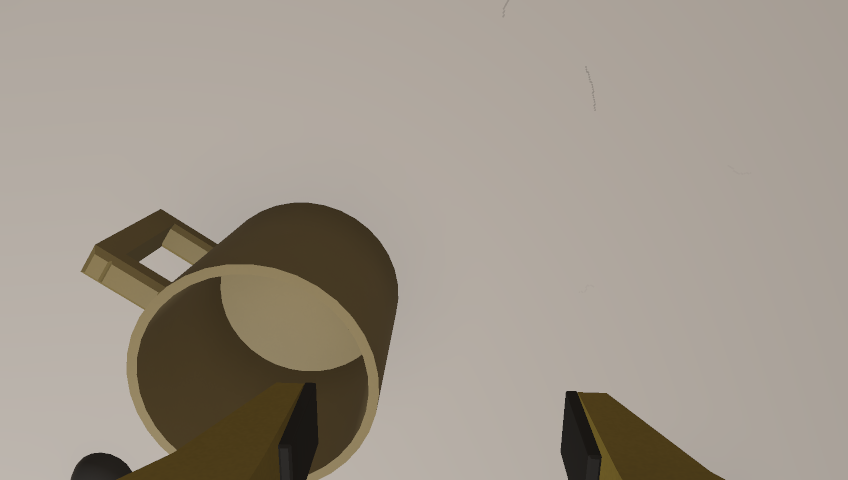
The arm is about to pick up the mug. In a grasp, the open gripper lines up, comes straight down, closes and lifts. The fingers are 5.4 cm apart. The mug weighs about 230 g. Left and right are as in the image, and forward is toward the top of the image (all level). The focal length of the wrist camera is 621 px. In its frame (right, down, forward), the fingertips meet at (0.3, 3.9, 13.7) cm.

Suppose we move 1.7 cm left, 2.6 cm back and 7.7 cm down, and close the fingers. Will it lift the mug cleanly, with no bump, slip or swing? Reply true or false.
true
